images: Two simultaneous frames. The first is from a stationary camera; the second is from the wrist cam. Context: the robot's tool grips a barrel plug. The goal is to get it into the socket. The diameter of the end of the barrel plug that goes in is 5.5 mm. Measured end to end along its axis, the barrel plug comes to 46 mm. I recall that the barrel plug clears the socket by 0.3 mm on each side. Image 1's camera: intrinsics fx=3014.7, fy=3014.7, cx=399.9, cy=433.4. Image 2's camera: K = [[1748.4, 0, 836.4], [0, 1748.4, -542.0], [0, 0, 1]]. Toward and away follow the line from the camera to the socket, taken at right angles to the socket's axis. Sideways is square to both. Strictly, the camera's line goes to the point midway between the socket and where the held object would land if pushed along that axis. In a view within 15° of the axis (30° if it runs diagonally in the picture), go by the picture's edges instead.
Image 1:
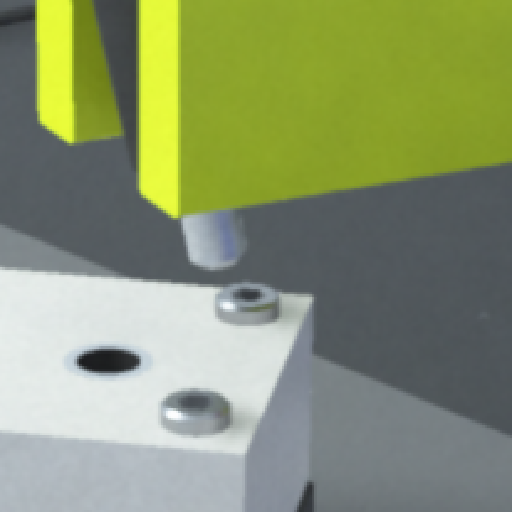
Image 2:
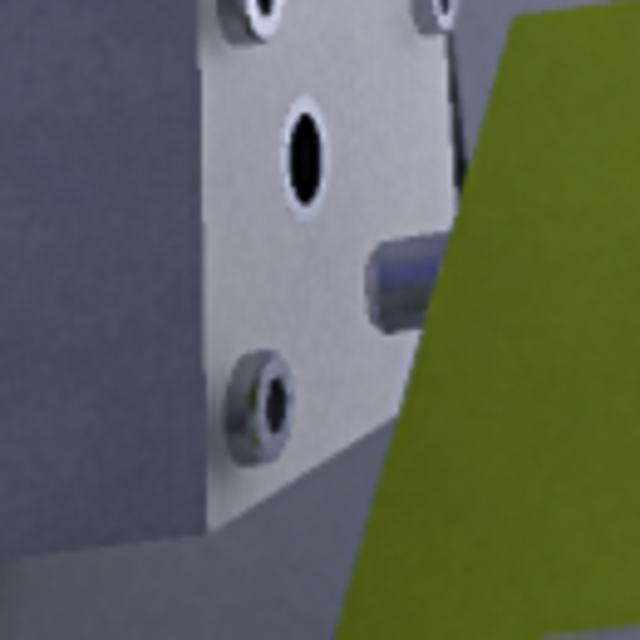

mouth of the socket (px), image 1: (108, 361)
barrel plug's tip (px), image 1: (220, 260)
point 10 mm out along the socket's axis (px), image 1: (107, 261)
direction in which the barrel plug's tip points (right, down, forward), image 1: [0.18, 0.89, 0.42]
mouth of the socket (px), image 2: (305, 159)
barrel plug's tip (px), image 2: (369, 290)
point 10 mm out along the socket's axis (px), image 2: (443, 140)
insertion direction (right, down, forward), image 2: [-0.99, 0.16, 0.07]
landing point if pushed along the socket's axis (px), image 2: (254, 305)
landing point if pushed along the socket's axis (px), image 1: (220, 335)

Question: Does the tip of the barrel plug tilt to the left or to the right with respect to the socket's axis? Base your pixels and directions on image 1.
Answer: right

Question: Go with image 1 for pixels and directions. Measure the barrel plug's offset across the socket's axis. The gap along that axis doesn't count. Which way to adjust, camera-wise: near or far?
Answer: Near.
